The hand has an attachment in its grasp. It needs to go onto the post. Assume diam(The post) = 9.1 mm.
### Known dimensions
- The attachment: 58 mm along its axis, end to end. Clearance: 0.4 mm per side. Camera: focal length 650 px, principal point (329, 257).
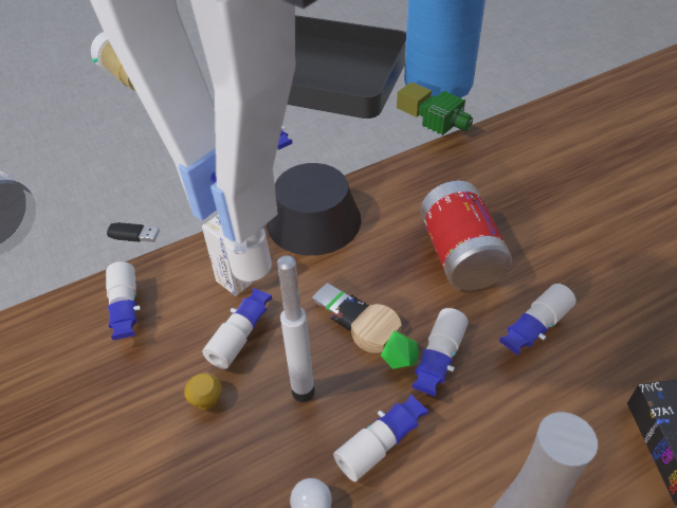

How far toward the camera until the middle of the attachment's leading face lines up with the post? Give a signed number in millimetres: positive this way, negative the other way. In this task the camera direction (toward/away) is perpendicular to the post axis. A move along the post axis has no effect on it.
-0.6
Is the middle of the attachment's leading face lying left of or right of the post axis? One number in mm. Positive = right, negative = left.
-16.8
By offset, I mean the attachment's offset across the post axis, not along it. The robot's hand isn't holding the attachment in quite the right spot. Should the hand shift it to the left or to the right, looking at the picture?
It should shift it to the right.
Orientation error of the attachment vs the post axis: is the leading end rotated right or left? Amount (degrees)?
right, 2°
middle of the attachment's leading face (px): (251, 266)
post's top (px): (286, 260)
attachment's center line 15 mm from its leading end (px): (246, 244)
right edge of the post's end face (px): (292, 259)
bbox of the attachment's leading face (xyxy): [231, 251, 271, 281]
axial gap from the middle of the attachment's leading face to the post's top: 0.5 mm
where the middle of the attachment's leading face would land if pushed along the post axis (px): (251, 266)
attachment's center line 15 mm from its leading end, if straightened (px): (247, 244)
